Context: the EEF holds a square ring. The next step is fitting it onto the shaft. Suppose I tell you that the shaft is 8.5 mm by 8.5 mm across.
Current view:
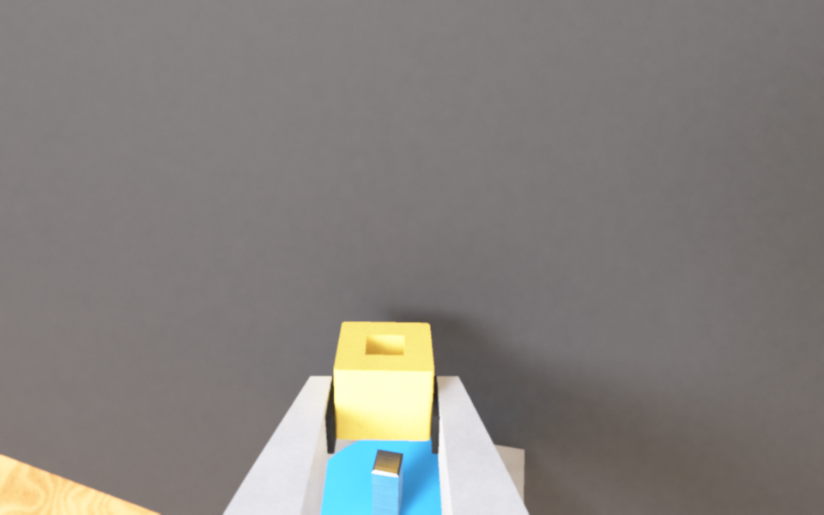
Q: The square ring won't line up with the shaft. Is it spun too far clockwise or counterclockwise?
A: It's spun 10° too far counterclockwise.
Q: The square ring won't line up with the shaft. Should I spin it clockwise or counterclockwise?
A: Spin it 10° clockwise.
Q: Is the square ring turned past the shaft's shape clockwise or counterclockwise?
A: counterclockwise
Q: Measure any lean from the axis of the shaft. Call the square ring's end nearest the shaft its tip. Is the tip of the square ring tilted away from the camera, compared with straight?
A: No
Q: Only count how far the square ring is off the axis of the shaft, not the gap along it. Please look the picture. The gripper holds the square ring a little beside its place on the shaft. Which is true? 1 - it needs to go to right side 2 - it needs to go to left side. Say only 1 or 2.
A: 1
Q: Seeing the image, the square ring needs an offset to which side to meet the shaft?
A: The right
